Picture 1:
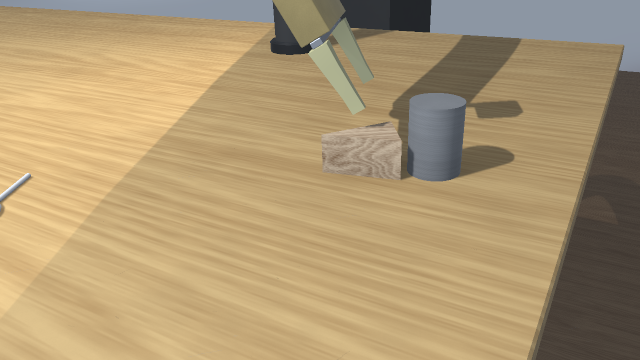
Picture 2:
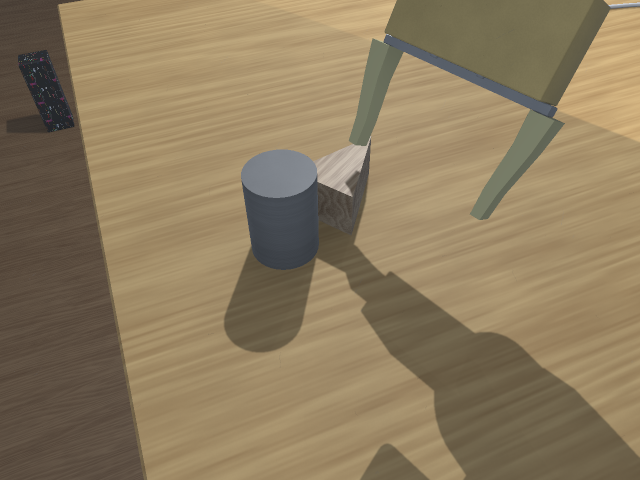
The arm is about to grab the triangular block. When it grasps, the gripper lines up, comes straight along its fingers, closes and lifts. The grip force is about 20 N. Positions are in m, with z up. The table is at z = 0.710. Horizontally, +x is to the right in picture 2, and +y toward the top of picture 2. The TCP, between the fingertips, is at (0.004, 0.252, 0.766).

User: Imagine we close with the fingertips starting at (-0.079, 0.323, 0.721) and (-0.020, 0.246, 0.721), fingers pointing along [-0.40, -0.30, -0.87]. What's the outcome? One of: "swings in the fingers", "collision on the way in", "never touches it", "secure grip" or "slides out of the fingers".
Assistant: secure grip
